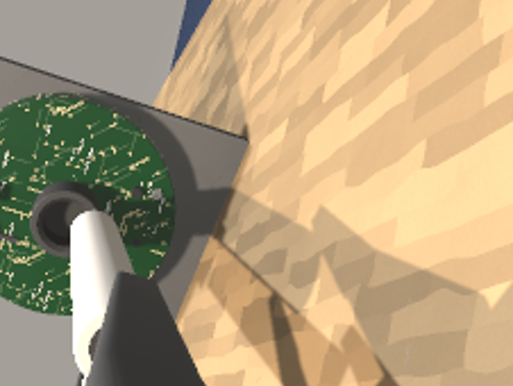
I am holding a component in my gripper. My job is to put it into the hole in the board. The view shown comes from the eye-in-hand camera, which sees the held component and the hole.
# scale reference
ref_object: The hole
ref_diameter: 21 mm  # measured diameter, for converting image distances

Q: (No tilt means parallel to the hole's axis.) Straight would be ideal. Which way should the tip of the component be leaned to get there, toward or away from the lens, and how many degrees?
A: Toward the lens, 11°
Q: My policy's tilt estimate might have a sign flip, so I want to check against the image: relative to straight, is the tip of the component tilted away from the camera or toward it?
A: The tip is tilted away from the camera.
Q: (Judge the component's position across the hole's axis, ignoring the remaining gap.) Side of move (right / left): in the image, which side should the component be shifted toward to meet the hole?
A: Left
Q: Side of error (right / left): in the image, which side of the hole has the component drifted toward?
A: Right
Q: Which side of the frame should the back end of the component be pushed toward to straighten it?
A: Left
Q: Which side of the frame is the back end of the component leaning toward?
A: Right
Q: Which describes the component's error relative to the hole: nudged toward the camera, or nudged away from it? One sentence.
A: It's nudged away from the camera.
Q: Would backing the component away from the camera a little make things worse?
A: Yes
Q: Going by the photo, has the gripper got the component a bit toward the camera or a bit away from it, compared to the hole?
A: A bit away from the camera, 2.3 mm.
